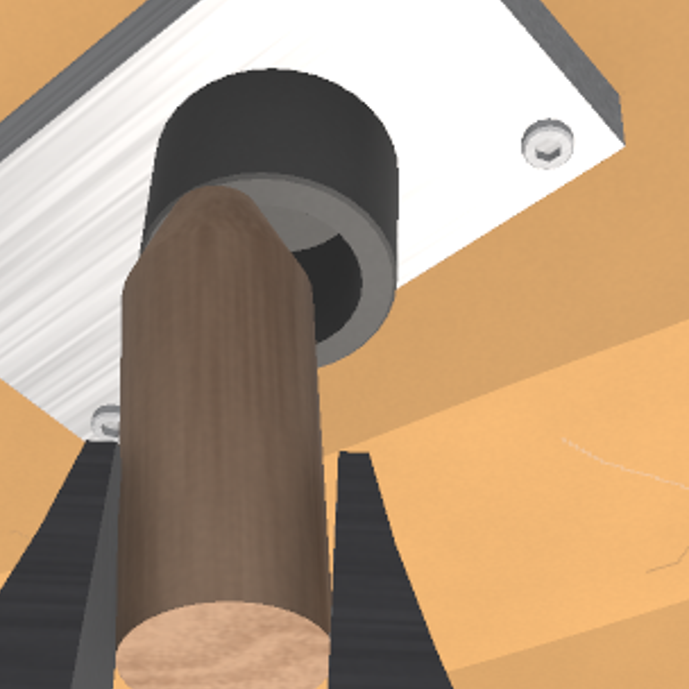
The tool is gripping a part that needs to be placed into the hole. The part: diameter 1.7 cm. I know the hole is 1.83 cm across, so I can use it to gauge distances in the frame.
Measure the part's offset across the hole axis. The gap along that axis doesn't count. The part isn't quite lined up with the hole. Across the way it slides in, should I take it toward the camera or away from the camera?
away
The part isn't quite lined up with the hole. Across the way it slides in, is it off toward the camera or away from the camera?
toward
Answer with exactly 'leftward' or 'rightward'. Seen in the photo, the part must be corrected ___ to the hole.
rightward
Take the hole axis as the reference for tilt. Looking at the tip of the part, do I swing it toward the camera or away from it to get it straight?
Away
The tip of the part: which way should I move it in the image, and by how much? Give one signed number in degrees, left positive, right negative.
-6°
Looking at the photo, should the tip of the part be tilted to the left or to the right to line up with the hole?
To the right.
